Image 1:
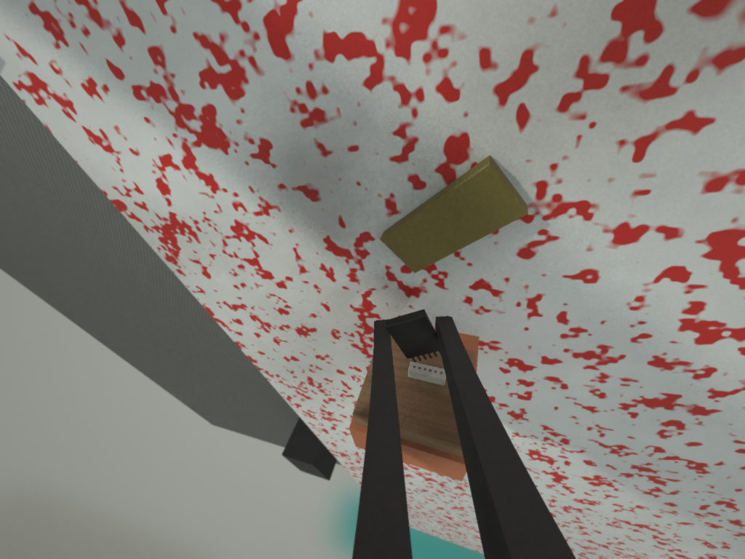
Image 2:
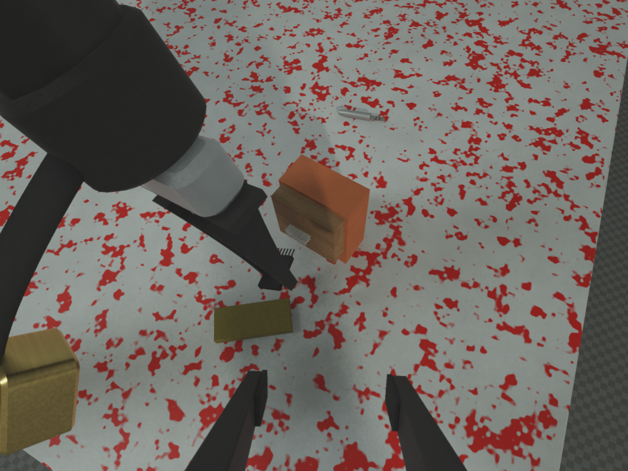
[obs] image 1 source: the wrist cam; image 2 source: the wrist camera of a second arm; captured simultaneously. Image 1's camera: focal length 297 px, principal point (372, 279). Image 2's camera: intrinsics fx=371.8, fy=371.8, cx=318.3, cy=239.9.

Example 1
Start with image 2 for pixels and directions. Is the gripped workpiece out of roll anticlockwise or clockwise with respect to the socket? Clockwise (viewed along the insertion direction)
Anticlockwise

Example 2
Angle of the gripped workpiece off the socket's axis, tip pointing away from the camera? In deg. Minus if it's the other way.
13.6

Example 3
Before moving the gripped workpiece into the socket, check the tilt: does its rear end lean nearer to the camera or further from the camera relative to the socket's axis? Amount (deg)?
13.6° nearer

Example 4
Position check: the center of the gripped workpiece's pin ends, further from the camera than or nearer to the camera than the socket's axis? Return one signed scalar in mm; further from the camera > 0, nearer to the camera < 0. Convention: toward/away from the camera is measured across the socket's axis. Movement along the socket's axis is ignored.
0

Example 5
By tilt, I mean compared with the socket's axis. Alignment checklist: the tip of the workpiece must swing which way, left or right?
right

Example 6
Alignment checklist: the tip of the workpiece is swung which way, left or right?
left
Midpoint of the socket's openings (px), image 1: (427, 369)
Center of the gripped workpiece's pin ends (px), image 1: (428, 358)
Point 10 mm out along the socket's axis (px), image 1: (428, 358)
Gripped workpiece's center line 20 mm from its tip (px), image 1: (415, 335)
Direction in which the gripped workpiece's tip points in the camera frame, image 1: [0.40, 0.64, 0.65]
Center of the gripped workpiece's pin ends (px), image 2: (286, 248)
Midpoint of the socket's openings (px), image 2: (294, 238)
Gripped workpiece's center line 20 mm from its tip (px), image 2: (276, 272)
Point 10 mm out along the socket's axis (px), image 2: (286, 248)
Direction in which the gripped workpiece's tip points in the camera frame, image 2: [0.30, -0.78, 0.55]
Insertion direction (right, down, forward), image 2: [0.57, -0.73, 0.37]
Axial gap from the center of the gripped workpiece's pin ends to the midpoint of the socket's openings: 10 mm
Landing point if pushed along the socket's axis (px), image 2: (294, 238)
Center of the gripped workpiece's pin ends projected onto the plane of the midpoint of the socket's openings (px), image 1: (427, 369)
